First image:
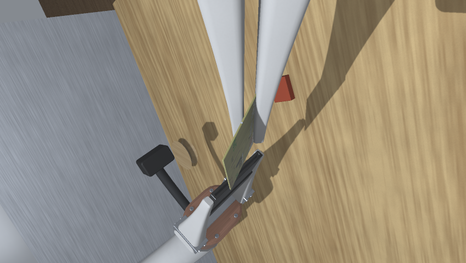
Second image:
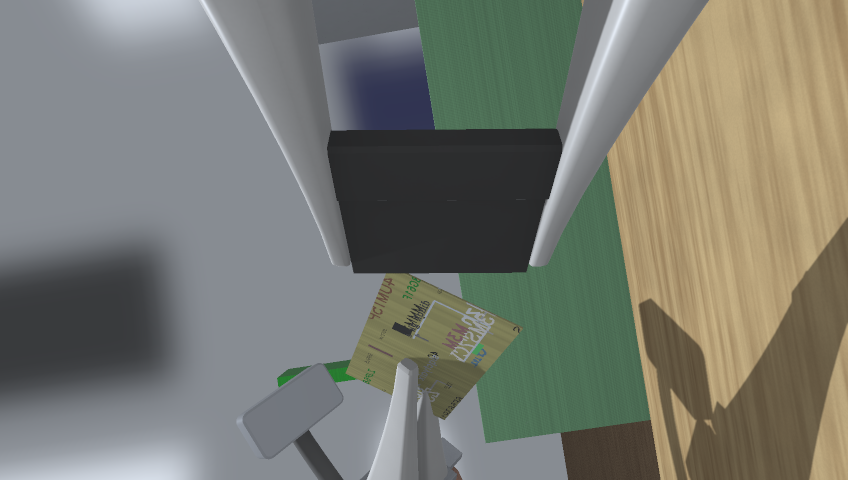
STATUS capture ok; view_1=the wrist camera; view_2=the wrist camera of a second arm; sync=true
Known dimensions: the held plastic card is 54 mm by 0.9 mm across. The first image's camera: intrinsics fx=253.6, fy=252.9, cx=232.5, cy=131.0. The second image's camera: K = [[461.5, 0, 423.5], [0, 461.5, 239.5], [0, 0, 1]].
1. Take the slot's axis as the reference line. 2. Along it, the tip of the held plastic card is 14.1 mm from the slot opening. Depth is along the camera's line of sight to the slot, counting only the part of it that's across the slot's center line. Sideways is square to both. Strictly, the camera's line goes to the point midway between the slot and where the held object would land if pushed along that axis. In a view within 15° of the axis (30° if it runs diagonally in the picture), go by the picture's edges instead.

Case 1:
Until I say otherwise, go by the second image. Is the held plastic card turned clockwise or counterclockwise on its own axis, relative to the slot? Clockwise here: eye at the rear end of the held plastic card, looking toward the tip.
Counterclockwise

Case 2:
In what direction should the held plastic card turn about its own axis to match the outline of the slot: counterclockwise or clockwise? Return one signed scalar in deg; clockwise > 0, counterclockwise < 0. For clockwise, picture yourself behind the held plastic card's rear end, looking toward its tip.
19
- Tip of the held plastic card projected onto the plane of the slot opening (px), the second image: (458, 273)
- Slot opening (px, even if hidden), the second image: (439, 266)
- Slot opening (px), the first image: (238, 173)
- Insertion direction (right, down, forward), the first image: [-0.22, 0.53, 0.82]
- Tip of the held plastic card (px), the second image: (456, 296)

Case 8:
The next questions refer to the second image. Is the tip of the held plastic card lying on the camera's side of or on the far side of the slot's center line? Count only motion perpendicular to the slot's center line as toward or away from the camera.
Camera's side

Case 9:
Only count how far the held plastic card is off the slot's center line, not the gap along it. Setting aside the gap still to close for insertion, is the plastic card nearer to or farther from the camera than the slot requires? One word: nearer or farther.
nearer
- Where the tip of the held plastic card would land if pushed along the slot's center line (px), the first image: (240, 165)

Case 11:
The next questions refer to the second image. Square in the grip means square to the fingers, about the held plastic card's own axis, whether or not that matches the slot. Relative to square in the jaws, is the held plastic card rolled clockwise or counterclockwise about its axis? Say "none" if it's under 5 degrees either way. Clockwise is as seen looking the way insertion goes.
Clockwise

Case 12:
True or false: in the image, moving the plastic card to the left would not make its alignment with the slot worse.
True

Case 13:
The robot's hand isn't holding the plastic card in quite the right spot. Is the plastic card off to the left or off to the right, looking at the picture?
It's off to the right.

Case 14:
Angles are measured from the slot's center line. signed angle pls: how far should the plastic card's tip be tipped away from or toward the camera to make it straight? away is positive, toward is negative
-4°

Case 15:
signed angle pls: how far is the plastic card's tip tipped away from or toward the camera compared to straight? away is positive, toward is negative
+4°
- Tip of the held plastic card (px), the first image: (245, 158)

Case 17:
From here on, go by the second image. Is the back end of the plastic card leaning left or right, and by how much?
Left, 18°

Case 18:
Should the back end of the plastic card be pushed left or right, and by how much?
Right, 18°
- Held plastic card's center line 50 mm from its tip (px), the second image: (416, 361)
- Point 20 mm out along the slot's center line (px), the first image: (244, 162)
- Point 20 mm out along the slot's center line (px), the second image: (438, 298)

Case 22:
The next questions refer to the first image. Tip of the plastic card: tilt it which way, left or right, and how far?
7° to the left

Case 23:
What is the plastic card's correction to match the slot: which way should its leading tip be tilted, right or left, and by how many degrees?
Left, 7 degrees
